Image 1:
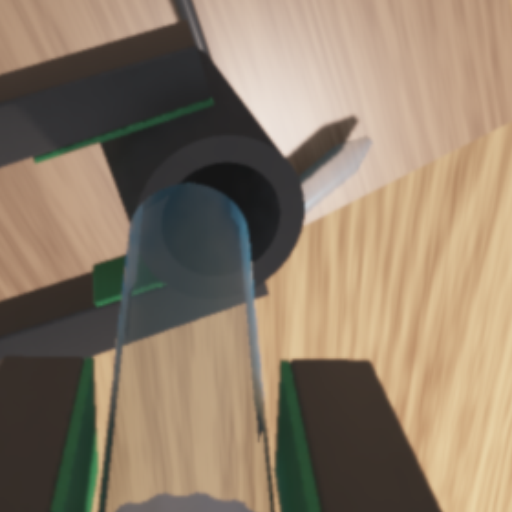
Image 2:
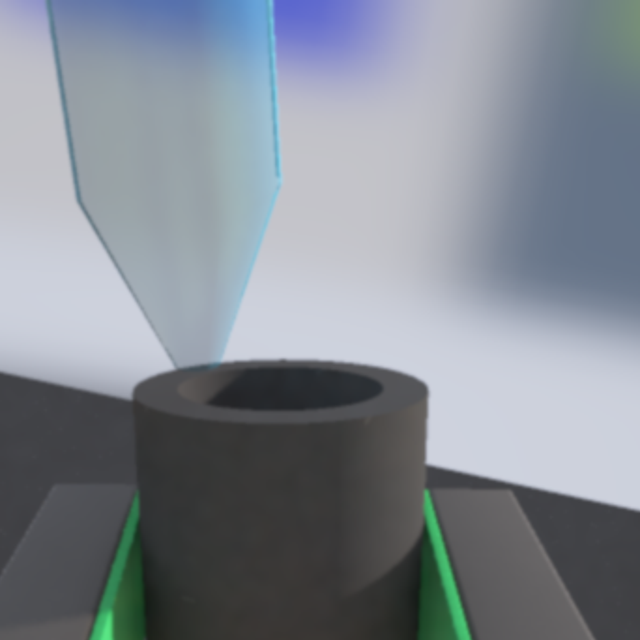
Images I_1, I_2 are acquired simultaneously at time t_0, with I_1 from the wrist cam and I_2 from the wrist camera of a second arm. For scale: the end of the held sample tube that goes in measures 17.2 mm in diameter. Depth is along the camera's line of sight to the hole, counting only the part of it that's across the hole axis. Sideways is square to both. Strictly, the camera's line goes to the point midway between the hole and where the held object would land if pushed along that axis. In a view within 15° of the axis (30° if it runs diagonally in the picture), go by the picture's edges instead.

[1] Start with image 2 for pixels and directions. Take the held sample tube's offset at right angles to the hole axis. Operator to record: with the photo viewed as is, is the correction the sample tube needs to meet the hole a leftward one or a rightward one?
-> Rightward
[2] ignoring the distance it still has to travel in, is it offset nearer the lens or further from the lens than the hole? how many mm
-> nearer the lens, 3.6 mm
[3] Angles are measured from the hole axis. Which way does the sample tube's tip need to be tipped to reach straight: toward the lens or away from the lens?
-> Toward the lens, by 11°.
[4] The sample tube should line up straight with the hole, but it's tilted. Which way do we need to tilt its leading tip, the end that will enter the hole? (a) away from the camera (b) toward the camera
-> b
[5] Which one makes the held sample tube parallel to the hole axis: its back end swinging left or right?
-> right
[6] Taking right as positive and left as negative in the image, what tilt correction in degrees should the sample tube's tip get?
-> -3°
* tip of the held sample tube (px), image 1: [188, 196]
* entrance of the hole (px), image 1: [221, 220]
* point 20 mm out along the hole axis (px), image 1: [252, 277]
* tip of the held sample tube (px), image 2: [197, 362]
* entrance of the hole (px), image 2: [280, 386]
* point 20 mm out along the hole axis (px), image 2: [279, 165]
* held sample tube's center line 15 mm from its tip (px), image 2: [179, 194]
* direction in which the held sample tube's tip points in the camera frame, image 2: [0.06, 0.85, 0.53]
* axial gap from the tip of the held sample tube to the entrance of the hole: 3.2 mm
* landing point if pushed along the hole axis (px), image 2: [198, 396]
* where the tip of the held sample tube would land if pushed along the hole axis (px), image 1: [184, 188]
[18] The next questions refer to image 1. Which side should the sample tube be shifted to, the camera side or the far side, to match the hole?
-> The far side, 8.1 mm.
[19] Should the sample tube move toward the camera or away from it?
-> away
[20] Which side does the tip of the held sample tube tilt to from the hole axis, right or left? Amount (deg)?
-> right, 11°
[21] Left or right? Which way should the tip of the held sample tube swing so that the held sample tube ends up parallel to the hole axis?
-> left
